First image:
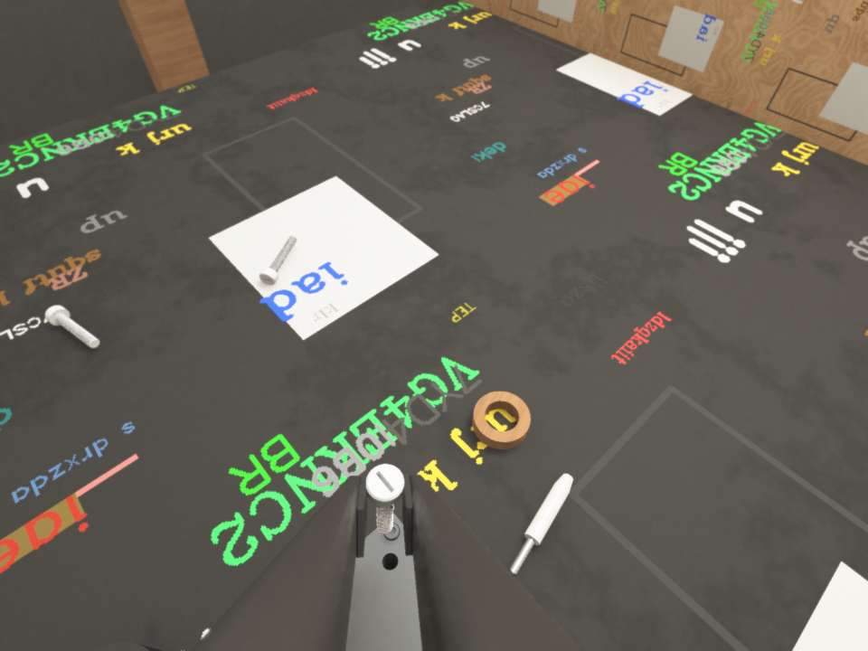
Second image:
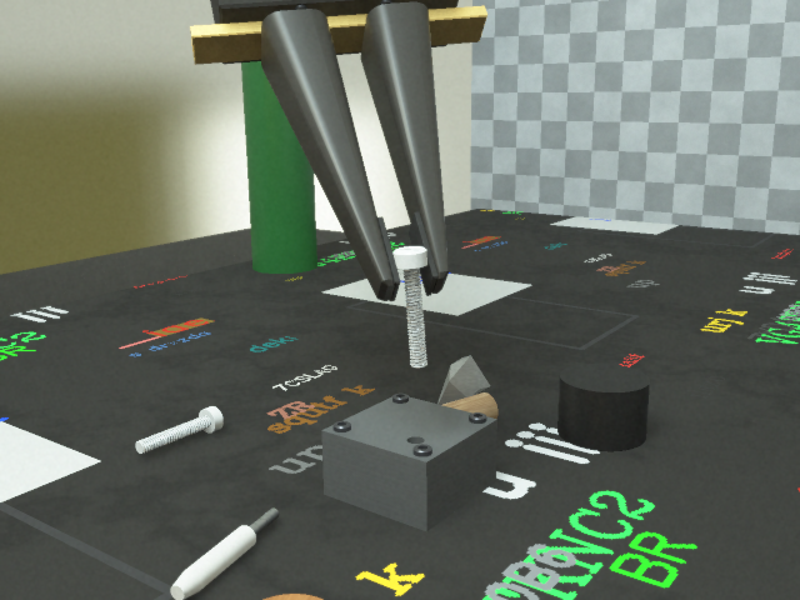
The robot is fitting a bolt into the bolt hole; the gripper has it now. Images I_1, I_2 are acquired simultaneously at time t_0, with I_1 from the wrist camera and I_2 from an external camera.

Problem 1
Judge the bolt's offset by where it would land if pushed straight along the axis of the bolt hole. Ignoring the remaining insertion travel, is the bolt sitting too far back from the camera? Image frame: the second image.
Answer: No.

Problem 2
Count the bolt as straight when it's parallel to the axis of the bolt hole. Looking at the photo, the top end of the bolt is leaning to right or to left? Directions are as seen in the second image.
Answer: left

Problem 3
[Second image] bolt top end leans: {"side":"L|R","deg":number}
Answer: {"side":"L","deg":4}

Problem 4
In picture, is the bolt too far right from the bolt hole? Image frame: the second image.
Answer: Yes

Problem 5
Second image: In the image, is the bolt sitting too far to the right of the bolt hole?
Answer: Yes

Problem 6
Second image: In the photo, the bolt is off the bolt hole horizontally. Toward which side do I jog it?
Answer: The left side
